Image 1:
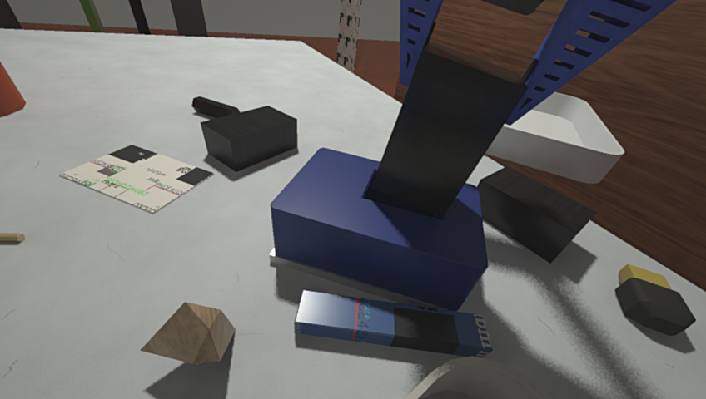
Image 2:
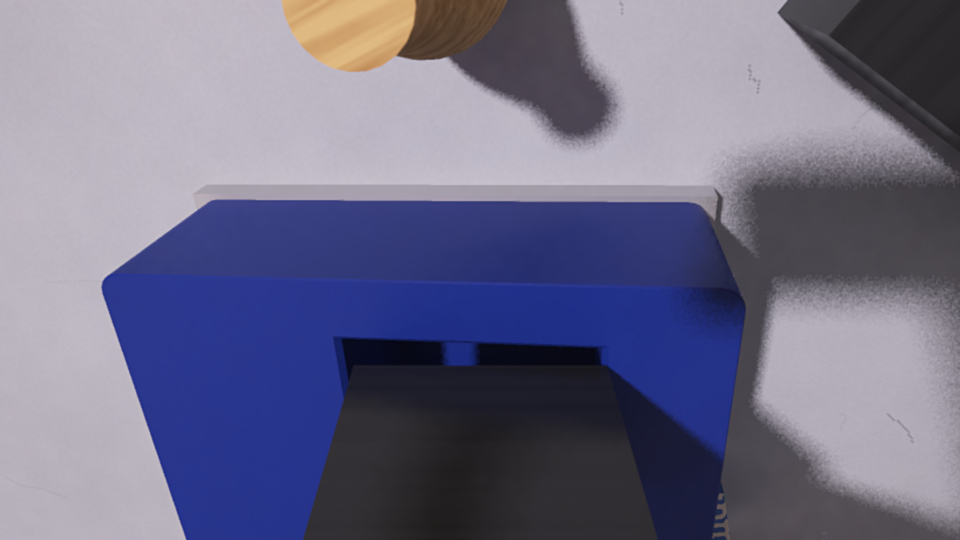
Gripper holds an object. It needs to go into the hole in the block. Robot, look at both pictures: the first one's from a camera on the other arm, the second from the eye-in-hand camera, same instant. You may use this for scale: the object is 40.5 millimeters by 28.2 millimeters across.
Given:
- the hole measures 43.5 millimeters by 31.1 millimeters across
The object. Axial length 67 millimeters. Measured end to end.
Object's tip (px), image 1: (410, 188)
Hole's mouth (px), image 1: (406, 192)
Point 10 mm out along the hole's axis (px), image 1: (410, 177)
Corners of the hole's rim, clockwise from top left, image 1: (375, 169), (444, 187), (443, 219), (362, 197)
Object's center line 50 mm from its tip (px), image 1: (453, 103)
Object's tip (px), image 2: (480, 434)
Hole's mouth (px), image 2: (472, 421)
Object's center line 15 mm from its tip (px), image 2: (480, 502)
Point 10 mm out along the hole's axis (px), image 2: (462, 462)
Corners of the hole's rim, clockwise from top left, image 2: (339, 341), (602, 351), (596, 496), (362, 480)
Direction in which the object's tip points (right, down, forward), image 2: [0.00, -0.44, 0.90]
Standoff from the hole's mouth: 3.0 mm
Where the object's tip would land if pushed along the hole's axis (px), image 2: (482, 422)
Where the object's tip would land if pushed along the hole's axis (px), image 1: (409, 192)
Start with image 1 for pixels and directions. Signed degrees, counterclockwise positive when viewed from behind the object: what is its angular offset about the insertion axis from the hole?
-3
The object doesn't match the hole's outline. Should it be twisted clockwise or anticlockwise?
anticlockwise
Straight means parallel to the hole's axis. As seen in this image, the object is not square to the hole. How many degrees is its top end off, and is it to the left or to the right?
8 degrees, to the right
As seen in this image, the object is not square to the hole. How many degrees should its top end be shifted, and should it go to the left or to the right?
8 degrees, to the left
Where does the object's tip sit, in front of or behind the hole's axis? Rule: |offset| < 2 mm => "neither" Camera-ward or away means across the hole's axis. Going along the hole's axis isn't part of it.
neither
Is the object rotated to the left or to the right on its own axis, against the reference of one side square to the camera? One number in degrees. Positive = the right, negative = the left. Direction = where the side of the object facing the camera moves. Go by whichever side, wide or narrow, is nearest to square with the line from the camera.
5
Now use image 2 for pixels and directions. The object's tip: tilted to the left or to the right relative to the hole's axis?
Left
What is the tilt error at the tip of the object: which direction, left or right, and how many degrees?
Left, 8°
